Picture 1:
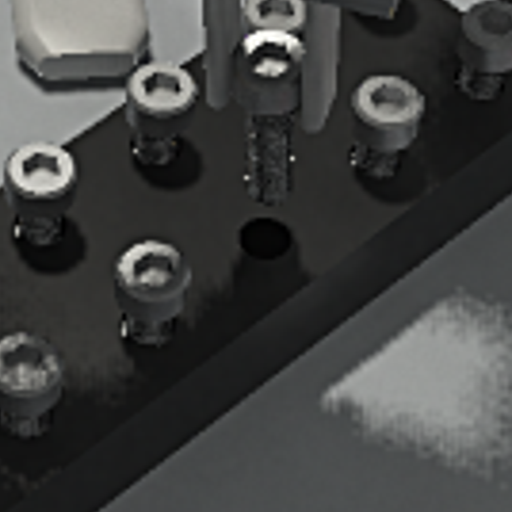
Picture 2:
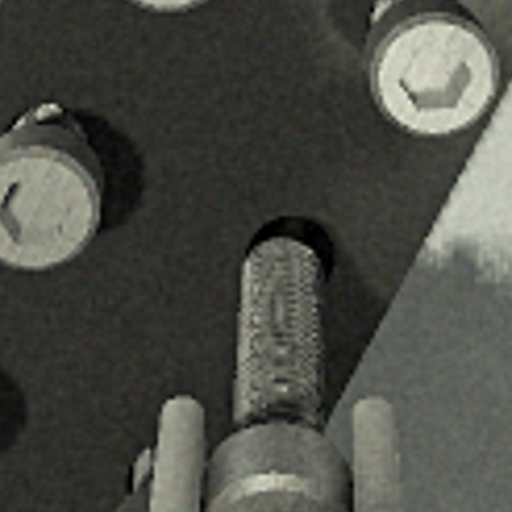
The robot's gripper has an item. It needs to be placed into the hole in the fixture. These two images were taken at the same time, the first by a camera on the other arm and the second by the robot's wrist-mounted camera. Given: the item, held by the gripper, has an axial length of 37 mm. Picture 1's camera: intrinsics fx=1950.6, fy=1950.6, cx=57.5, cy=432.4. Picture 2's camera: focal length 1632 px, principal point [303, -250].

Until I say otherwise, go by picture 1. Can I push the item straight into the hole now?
No. Swing the item's rear end 5° right and 7° away from the camera, pivoting on its tip. Move the item 1 mm right and 4 mm towards the camera. Then guide it straight in.

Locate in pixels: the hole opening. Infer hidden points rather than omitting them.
[265, 238]

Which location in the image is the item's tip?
[269, 188]

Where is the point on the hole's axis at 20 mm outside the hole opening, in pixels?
[277, 165]

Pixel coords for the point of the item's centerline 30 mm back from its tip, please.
[269, 85]

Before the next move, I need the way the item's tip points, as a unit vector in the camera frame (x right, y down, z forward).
[0.10, 0.44, 0.90]

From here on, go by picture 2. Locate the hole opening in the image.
[290, 258]

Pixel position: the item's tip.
[282, 270]

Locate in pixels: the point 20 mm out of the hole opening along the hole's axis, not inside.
[302, 353]

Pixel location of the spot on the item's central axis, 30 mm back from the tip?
[277, 482]

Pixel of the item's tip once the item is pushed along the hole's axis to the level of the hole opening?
[277, 229]

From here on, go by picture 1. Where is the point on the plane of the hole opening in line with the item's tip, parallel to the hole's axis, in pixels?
[263, 222]

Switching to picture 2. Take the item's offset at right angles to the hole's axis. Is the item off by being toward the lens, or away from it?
Toward the lens, 3 mm.

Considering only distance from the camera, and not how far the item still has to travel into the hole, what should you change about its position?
Move it farther from the camera

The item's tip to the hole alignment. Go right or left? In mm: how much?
Right, 1 mm
